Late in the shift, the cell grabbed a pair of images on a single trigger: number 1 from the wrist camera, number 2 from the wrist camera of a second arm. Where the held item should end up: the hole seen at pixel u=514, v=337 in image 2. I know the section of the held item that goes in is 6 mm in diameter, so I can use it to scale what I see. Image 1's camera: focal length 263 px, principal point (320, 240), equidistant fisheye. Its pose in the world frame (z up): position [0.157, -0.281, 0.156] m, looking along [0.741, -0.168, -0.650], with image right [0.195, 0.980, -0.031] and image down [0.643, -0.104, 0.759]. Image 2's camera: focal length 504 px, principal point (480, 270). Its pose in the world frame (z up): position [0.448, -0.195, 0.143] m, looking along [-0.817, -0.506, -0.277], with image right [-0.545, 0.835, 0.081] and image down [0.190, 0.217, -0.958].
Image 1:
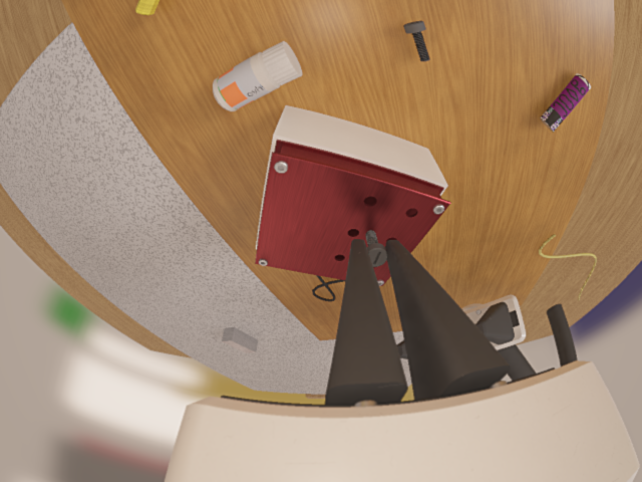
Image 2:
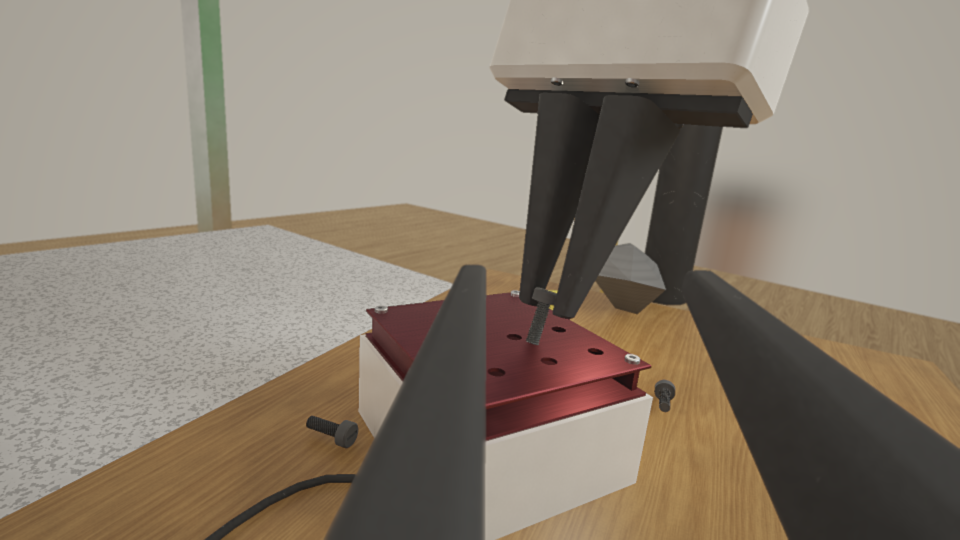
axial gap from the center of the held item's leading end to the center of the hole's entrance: 1.0 mm
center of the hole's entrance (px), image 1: (353, 232)
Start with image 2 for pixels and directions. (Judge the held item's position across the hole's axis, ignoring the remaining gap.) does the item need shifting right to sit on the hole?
no
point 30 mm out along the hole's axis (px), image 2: (521, 270)
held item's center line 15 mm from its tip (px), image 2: (542, 308)
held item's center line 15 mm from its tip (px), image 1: (374, 249)
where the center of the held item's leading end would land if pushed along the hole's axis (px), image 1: (370, 233)
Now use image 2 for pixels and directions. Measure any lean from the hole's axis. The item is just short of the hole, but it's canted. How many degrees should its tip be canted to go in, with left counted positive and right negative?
-11°
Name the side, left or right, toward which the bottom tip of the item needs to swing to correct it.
right
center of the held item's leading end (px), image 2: (531, 342)
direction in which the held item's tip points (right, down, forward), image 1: [0.02, -0.53, 0.85]
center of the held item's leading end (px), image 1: (370, 234)
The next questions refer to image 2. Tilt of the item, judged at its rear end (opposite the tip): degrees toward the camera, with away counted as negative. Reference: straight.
-14°
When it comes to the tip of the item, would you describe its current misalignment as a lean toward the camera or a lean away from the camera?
Toward
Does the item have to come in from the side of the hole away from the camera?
No
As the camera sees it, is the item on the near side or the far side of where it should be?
the near side
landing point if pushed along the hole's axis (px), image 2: (531, 344)
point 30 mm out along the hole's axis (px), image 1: (356, 277)
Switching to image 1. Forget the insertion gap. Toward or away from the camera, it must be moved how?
Toward the camera
